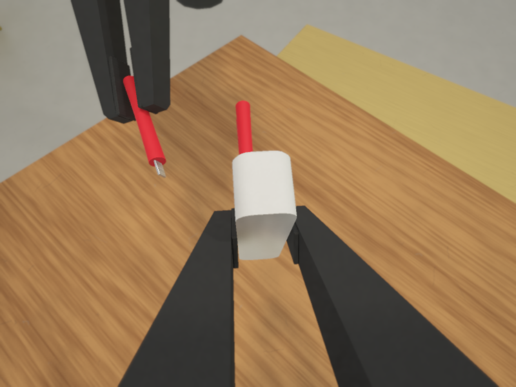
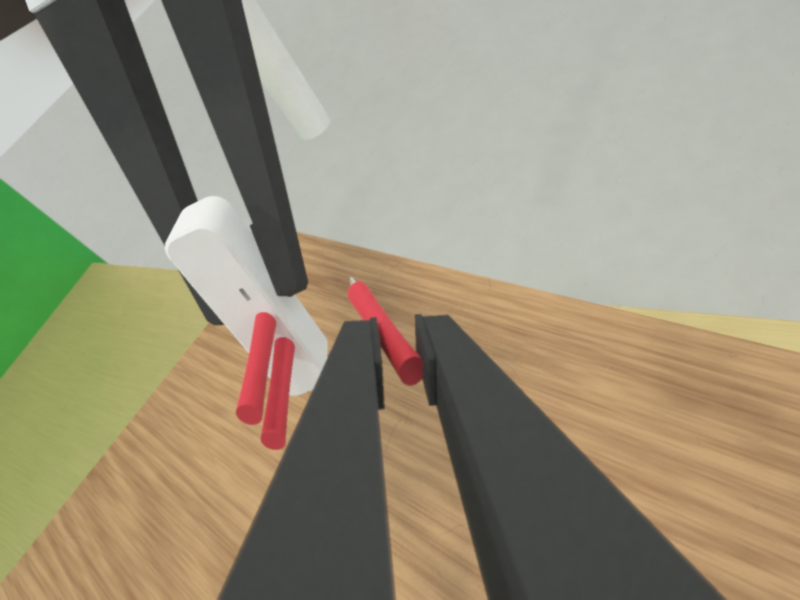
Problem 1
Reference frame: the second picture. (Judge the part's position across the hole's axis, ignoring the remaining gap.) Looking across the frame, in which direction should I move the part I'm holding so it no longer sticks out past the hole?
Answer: To the left.

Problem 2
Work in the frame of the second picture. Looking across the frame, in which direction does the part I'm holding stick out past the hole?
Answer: To the right.

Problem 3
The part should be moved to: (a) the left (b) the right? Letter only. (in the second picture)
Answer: a

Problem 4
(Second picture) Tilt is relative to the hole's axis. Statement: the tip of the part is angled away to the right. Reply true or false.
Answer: false

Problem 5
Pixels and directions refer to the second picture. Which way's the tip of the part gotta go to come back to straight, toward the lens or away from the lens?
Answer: Toward

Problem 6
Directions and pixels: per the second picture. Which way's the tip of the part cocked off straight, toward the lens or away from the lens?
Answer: Away

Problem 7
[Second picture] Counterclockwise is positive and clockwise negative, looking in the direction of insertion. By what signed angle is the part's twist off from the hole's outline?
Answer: -20°

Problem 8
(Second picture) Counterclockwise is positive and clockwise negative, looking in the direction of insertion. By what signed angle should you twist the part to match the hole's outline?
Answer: +20°

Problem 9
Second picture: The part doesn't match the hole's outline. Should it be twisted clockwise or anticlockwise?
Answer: anticlockwise

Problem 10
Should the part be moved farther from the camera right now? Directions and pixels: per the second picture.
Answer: Yes
